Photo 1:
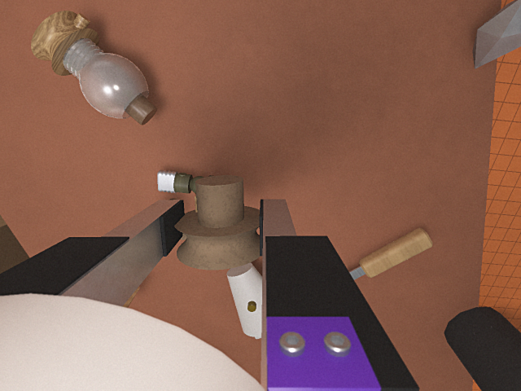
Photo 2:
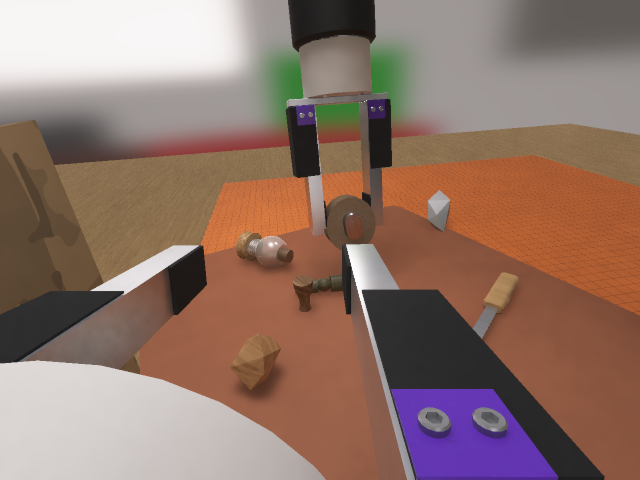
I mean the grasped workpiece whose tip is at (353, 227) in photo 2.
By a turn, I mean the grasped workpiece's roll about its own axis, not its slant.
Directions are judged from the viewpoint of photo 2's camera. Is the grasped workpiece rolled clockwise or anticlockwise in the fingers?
anticlockwise
